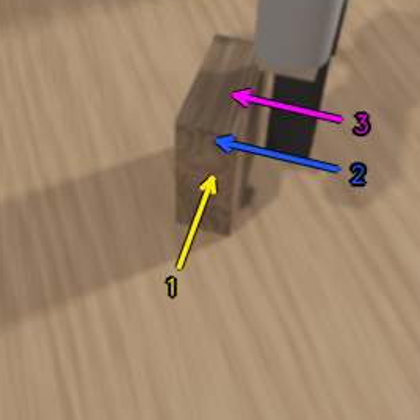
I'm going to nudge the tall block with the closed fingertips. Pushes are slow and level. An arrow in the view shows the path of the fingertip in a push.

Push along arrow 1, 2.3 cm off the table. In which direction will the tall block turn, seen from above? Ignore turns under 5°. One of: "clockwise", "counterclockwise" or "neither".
neither
